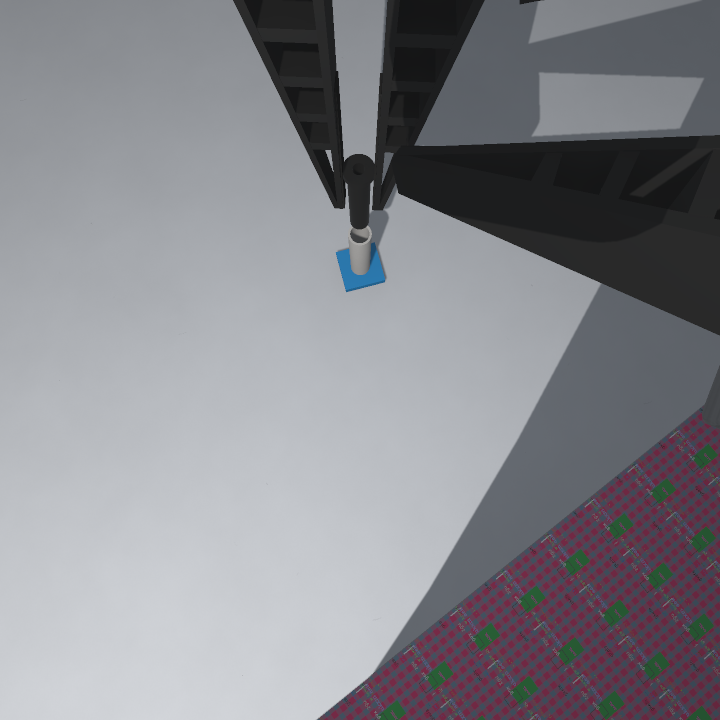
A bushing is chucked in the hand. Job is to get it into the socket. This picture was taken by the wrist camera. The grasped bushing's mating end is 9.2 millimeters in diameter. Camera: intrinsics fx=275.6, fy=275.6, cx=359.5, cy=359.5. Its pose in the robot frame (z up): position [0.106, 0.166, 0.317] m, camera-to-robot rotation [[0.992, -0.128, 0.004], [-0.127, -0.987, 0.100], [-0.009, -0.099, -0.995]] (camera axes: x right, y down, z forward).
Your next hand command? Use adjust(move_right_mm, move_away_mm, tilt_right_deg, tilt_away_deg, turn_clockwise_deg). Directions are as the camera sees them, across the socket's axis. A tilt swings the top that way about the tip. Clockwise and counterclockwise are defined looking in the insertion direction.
adjust(0.0, 0.1, 0, 0, 0)
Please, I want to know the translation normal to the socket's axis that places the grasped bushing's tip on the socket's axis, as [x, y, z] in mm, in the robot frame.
[0.0, 0.1, 0.0]
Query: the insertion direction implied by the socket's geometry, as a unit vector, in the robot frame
[0.00, 0.00, -1.00]
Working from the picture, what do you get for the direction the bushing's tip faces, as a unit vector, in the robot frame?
[0.00, 0.00, -1.00]
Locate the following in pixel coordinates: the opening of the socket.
(359, 234)
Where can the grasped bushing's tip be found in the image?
(359, 220)
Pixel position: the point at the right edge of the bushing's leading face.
(369, 220)
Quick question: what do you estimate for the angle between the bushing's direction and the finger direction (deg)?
4.8
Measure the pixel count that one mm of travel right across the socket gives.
1.9
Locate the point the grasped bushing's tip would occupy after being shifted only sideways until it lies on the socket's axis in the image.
(359, 220)
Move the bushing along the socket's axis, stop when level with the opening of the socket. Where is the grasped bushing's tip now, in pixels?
(359, 234)
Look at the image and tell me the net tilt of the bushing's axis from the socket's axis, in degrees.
0.3
